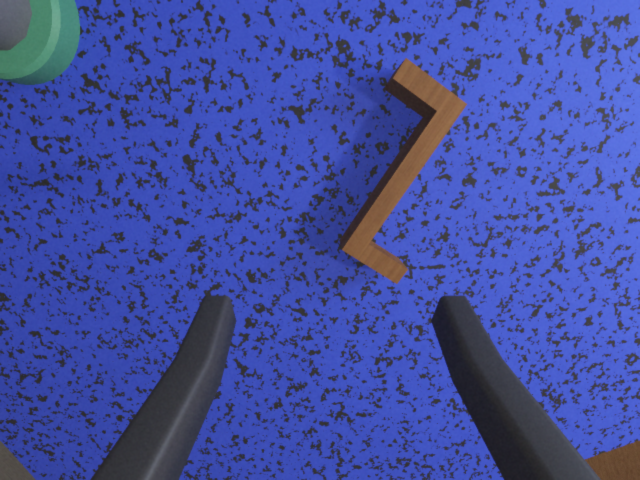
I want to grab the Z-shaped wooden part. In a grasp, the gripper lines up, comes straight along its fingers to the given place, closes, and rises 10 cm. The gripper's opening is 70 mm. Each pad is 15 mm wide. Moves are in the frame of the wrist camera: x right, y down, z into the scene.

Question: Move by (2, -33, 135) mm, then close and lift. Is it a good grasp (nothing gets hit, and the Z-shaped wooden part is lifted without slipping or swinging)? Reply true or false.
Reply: false
